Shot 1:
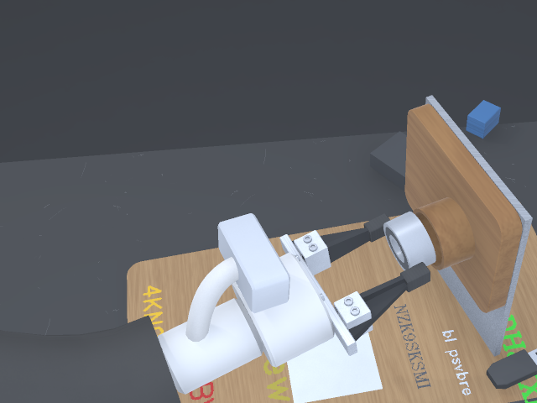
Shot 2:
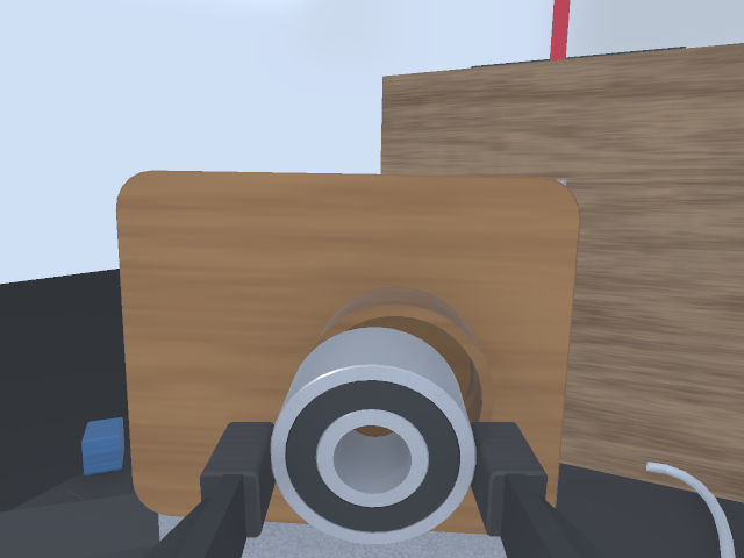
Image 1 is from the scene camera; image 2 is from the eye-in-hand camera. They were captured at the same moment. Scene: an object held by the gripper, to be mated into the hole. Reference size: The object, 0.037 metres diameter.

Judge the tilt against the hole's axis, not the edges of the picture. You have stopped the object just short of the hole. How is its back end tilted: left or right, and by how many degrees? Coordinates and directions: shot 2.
Right, 2°
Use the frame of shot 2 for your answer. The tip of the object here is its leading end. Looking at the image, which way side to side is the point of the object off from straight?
Left
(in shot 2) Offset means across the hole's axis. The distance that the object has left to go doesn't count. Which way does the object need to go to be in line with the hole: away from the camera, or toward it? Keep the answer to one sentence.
It needs to go toward the camera.
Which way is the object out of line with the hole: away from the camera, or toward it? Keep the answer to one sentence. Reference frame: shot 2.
It is out of line away from the camera.
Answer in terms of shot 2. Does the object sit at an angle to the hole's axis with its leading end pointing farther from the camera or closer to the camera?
closer
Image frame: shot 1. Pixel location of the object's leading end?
(421, 236)
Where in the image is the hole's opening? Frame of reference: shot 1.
(427, 239)
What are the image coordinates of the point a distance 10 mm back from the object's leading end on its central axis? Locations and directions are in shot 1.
(407, 243)
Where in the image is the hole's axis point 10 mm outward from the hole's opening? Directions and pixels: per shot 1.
(413, 244)
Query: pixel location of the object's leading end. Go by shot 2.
(375, 408)
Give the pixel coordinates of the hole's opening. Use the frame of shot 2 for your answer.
(395, 399)
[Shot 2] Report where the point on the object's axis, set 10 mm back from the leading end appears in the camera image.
(373, 434)
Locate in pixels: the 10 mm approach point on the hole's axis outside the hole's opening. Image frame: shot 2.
(394, 419)
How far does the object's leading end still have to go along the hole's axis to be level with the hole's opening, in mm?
2 mm
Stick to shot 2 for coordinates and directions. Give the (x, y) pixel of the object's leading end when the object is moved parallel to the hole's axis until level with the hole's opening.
(375, 403)
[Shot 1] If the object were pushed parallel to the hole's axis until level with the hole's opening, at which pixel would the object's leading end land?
(424, 235)
